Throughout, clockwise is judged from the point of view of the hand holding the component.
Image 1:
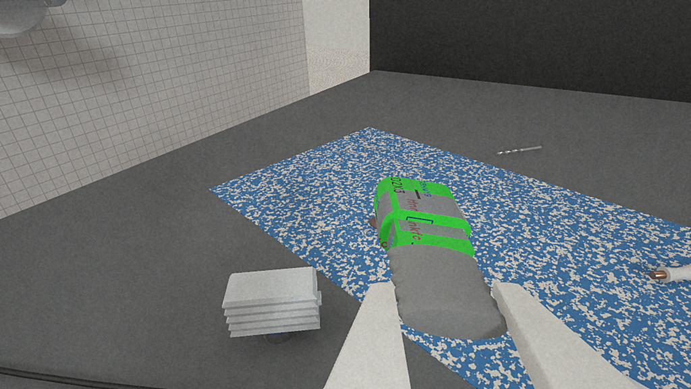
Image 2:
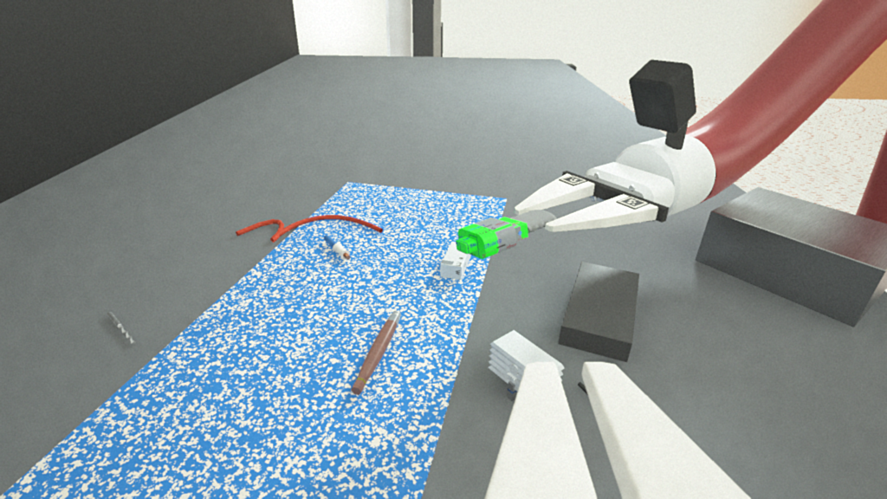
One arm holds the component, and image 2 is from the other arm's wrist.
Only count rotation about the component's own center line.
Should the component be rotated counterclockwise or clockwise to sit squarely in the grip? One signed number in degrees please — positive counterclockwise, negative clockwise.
10
